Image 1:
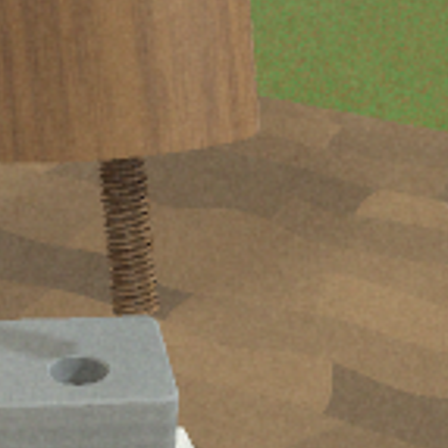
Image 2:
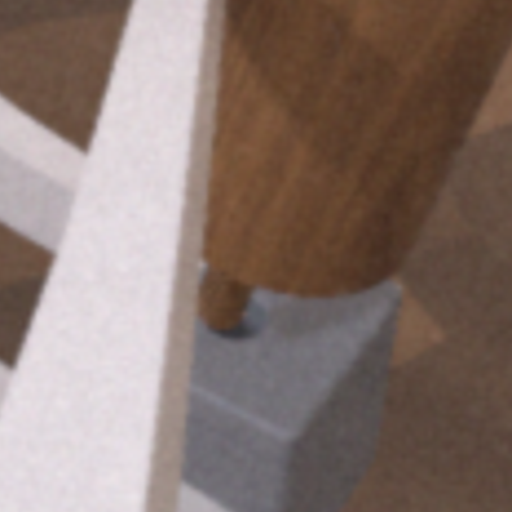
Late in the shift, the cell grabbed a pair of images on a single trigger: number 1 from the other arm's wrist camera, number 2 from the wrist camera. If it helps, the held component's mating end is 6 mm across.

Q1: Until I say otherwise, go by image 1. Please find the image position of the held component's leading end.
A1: (135, 310)
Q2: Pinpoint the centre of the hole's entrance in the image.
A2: (78, 369)
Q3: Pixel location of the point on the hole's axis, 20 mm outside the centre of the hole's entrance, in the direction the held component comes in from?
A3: (78, 220)
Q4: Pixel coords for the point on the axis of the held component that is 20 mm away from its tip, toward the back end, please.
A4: (120, 148)
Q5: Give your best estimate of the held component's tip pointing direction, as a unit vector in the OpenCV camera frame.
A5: [0.10, 0.95, 0.29]
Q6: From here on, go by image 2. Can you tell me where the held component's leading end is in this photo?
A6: (217, 309)
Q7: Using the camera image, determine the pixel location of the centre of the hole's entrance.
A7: (236, 314)
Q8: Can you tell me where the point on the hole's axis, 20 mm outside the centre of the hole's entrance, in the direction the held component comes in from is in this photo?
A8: (252, 180)
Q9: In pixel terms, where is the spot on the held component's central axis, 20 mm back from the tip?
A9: (276, 180)
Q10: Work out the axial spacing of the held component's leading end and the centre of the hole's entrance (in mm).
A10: 7
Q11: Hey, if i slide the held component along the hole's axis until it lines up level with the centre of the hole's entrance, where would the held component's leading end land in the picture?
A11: (212, 358)
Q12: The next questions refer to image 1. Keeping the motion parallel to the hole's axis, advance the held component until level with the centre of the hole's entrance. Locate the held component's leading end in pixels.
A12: (134, 362)
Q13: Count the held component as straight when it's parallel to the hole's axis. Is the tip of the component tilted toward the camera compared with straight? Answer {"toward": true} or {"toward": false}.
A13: {"toward": true}
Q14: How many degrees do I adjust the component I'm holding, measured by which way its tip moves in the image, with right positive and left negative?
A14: -6°
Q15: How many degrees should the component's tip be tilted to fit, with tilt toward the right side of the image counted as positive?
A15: -6°
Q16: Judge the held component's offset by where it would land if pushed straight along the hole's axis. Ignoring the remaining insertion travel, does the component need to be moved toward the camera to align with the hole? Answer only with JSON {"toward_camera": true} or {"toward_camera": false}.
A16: {"toward_camera": true}
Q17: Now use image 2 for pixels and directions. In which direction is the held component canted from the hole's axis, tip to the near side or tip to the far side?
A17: far side
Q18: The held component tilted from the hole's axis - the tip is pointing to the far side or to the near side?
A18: far side
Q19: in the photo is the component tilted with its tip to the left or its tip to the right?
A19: left
